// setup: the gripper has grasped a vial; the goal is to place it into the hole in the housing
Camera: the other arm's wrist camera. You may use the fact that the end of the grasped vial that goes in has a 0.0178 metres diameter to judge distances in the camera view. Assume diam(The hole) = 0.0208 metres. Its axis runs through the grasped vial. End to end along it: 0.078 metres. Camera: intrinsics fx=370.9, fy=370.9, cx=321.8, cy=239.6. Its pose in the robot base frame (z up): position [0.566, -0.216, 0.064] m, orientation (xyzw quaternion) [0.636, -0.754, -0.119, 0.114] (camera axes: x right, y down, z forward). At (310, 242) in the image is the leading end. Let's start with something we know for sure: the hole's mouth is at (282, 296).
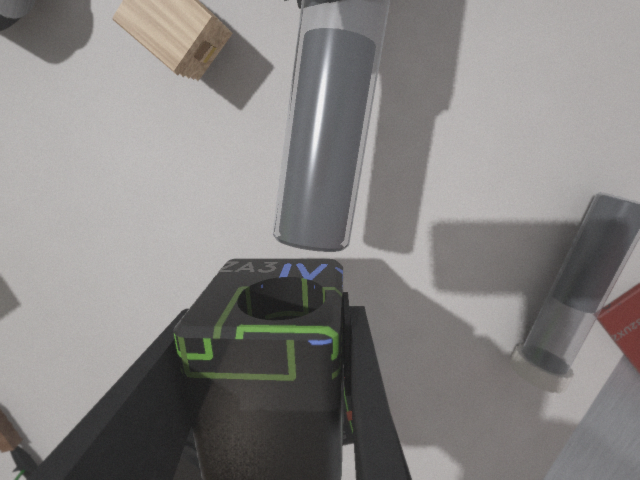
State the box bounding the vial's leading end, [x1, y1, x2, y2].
[275, 234, 344, 251]
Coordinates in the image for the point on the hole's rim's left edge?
(237, 299)
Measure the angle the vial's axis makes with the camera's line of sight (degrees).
78°
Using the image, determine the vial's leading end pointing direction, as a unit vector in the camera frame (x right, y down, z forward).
[-0.15, 0.97, 0.19]
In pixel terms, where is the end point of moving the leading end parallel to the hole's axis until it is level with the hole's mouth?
(312, 289)
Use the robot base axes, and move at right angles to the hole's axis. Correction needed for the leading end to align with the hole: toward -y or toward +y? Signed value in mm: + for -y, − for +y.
-7
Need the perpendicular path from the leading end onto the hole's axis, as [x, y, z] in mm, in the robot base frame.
[0.9, 7.0, 2.7]
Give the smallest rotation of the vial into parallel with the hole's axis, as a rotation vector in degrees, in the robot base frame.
[-1, -9, 10]
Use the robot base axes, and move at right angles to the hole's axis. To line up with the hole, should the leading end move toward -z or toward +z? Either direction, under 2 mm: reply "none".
+z
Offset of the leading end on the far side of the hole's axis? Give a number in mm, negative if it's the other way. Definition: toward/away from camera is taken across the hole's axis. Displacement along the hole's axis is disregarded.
+2
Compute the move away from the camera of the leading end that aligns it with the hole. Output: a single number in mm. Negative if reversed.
-2
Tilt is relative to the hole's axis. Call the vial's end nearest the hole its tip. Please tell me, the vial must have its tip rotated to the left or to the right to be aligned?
To the right.
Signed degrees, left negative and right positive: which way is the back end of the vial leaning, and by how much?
+11°
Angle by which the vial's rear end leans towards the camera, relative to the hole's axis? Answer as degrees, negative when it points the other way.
-8
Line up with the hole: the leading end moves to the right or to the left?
left
